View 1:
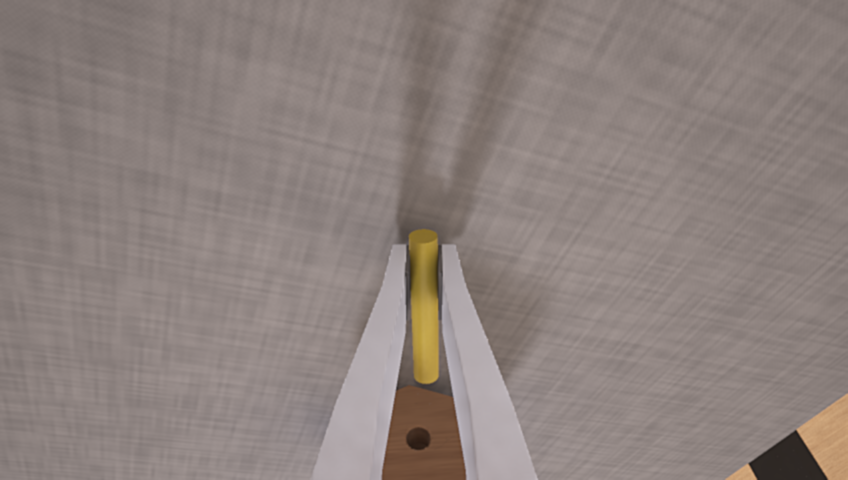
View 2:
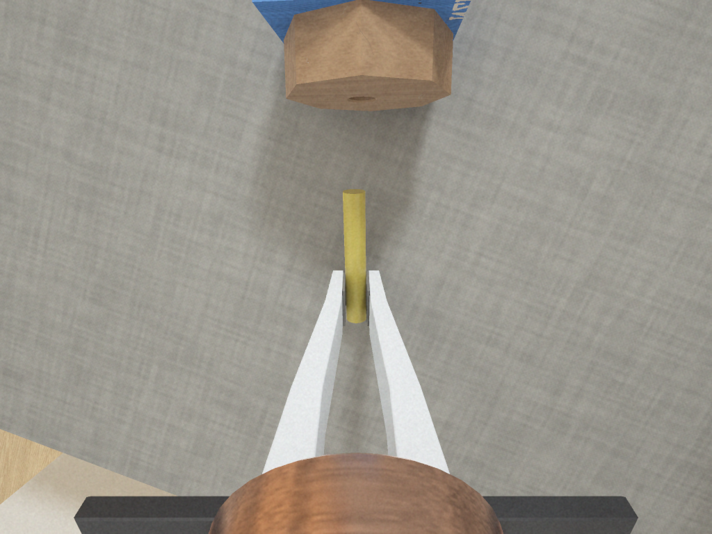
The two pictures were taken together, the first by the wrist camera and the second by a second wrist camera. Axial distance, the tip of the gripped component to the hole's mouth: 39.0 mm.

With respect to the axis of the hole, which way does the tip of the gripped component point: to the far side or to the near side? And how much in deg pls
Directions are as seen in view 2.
11 degrees to the near side

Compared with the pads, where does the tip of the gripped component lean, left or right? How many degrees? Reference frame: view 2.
1 degree left

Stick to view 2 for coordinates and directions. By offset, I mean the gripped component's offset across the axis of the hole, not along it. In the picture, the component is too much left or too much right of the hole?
Too much left

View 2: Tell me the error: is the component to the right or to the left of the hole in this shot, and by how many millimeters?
To the left, 3.8 millimeters

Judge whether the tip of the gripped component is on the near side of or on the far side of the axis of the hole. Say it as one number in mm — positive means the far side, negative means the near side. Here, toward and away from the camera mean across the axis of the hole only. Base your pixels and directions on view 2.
7.2

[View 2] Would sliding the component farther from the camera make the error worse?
Yes
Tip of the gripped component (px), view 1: [426, 374]
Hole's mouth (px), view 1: [418, 437]
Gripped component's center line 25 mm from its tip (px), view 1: [425, 328]
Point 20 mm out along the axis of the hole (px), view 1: [417, 414]
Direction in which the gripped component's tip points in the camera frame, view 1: [0.02, 0.87, 0.50]
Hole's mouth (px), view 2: [362, 99]
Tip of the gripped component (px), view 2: [353, 191]
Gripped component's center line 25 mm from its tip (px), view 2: [355, 241]
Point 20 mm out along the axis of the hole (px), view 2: [362, 147]
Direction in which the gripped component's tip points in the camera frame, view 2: [-0.02, -0.92, -0.39]
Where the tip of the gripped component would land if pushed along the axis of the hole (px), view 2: [353, 102]
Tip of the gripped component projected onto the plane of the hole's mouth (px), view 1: [426, 423]

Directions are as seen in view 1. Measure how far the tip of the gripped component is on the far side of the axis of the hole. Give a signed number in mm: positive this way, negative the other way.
7.1

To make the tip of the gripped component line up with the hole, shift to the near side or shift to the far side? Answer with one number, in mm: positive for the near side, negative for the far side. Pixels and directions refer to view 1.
7.1
